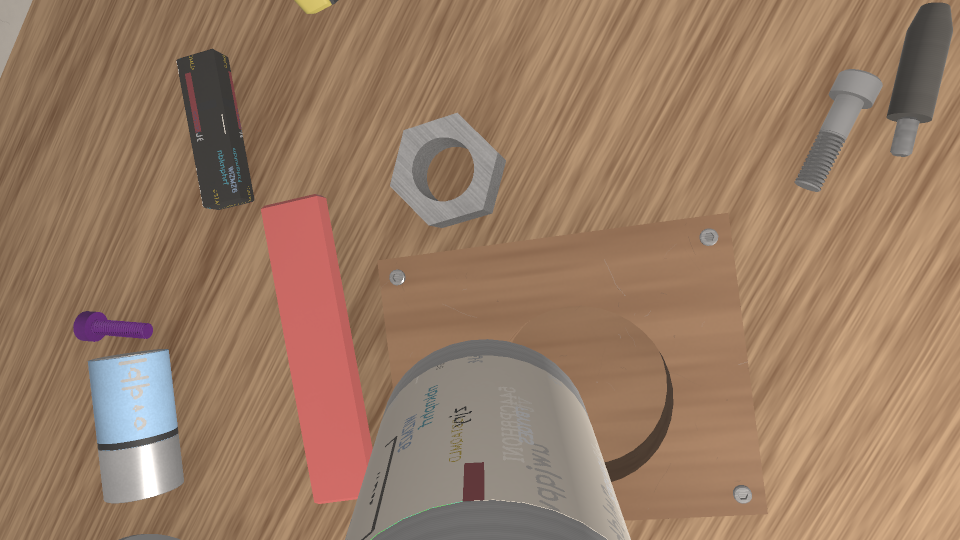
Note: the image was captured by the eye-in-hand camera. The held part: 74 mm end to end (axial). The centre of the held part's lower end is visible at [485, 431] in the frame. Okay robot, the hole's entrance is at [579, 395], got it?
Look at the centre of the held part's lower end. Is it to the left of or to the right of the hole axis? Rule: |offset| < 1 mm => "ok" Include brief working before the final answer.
Leading end at [485, 431], hole at [579, 395]
Gap along the axis ≈ 28.5 mm
Pushed straight in, it lands at [505, 404]
Its miss has a component of 74.5 px to the left
Scale that way ≈ 3.73 px/mm
Offset = 74.5 / 3.73 = 20.0 mm
=> left
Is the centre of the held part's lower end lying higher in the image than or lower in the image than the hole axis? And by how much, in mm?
3.2 mm lower
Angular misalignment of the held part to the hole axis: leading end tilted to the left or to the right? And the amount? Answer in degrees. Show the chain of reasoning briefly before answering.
Leading end at [485, 431]
30 mm back along its center line: [486, 514]
If it were straight, that would be at [453, 474]
The difference has a component of 31.2 px to the right
At about 5.4 px/mm, that's 31.2 / 5.4 = 5.8 mm
Its back end leans asin(5.8 / 30) = 11° that way, so its leading end points to the left
=> 11° left
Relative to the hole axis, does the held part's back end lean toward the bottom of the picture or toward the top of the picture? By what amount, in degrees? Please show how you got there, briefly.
Leading end at [485, 431]
30 mm back along its center line: [486, 514]
If it were straight, that would be at [453, 474]
The difference has a component of 40.6 px toward the bottom of the picture
At about 5.49 px/mm, that's 40.6 / 5.49 = 7.4 mm
Its back end leans asin(7.4 / 30) = 14° that way, so its leading end points toward the top of the picture
=> 14° down
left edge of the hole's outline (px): [491, 392]
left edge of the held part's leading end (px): [392, 435]
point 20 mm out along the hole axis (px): [575, 413]
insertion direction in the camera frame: [0.20, -0.01, 0.98]
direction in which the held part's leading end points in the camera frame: [0.00, -0.26, 0.97]
